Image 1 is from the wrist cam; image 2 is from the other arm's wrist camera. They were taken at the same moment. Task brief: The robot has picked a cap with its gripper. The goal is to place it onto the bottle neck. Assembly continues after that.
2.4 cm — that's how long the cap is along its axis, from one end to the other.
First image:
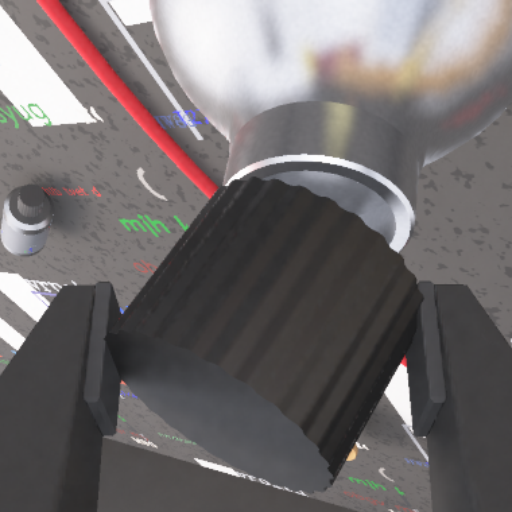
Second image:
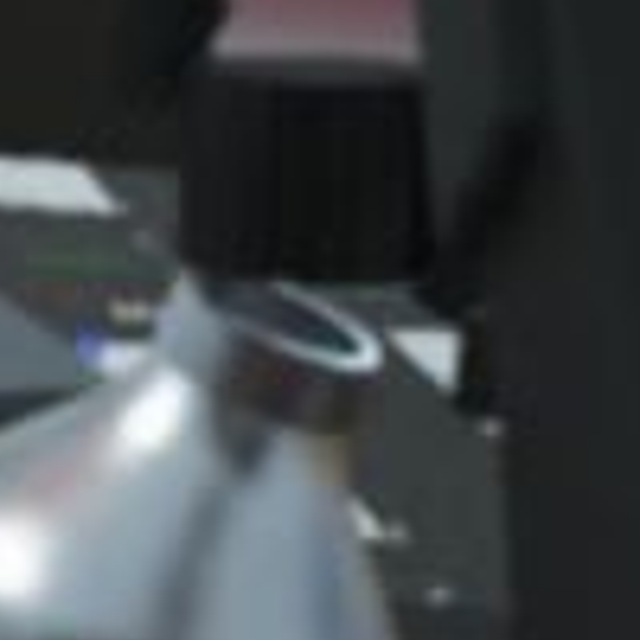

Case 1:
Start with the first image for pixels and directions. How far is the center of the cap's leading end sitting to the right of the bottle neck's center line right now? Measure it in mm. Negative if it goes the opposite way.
+0.4

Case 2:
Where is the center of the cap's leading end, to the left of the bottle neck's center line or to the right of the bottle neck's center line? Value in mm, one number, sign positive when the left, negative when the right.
-0.4

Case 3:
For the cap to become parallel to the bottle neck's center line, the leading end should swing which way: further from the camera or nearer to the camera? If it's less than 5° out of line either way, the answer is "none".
none

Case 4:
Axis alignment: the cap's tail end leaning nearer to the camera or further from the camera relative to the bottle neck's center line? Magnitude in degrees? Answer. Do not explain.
Further, 1°

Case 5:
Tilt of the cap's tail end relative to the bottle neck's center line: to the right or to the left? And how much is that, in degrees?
Left, 22°
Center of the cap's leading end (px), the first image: (311, 267)
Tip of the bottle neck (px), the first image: (314, 223)
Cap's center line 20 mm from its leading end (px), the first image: (230, 392)
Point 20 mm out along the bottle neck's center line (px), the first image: (294, 357)
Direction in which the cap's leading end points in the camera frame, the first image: [0.51, -0.76, 0.40]
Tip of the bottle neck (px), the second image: (281, 314)
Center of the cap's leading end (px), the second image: (308, 263)
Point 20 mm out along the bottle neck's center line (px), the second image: (346, 164)
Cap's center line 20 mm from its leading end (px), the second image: (311, 97)
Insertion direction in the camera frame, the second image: [-0.36, 0.92, 0.17]
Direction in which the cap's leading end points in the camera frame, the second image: [-0.01, 1.00, 0.04]
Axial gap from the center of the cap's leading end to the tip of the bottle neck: 7.1 mm
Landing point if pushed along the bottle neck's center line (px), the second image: (285, 315)
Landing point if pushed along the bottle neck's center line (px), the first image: (318, 223)

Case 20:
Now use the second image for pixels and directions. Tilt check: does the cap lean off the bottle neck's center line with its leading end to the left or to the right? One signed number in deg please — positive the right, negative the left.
+21
